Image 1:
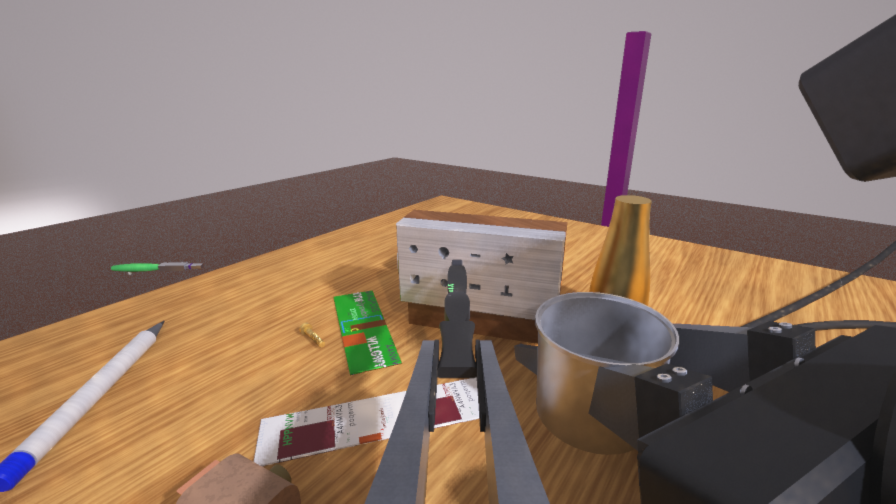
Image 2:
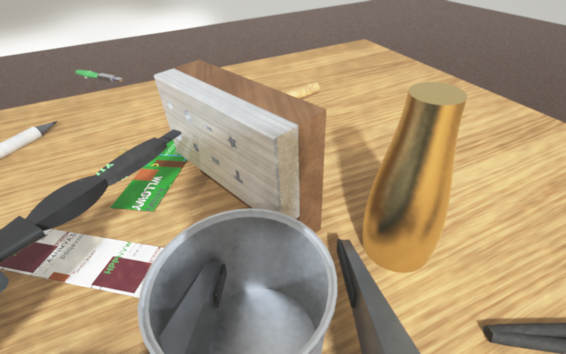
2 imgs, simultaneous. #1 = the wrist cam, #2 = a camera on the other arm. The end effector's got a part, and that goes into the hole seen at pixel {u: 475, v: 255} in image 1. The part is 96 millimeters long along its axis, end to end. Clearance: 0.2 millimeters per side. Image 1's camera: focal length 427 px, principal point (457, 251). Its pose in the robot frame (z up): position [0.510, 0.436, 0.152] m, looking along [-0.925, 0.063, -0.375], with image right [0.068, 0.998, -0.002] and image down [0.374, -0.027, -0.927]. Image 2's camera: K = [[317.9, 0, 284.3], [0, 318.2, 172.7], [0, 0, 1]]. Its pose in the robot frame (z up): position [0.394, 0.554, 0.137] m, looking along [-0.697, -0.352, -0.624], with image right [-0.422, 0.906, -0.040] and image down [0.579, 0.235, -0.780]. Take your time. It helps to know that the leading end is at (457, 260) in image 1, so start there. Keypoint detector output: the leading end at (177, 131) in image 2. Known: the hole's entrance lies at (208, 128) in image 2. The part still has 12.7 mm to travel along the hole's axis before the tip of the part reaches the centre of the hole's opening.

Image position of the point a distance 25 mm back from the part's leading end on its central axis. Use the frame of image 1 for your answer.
(457, 280)
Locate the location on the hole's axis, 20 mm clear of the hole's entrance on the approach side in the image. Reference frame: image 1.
(466, 269)
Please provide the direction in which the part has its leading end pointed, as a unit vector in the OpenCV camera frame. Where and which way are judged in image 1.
[0.00, -0.36, 0.93]
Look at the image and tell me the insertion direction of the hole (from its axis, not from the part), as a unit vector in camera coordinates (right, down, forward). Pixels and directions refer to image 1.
[0.28, -0.36, 0.89]
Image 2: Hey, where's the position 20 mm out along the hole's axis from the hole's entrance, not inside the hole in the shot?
(171, 145)
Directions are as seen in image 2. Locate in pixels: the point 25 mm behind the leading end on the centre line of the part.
(134, 159)
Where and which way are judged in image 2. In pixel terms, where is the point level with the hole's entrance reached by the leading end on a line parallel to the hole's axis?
(200, 121)
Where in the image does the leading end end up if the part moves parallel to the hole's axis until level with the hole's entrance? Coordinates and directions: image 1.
(463, 252)
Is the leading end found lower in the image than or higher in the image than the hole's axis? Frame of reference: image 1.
higher
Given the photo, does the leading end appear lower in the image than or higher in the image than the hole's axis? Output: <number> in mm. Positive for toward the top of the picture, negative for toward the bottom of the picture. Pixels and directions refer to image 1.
1.2
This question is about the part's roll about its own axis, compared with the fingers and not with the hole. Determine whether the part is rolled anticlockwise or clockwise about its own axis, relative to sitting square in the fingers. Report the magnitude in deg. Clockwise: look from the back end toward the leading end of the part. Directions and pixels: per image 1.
0°
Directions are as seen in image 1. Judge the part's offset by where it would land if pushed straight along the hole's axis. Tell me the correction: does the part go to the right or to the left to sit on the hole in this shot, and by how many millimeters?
To the right, 7.0 millimeters
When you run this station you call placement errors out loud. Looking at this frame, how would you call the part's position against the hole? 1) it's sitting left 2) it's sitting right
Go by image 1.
1
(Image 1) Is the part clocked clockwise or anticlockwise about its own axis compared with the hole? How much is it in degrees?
0°
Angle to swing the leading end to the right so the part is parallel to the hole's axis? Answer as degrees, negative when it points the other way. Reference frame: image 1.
16
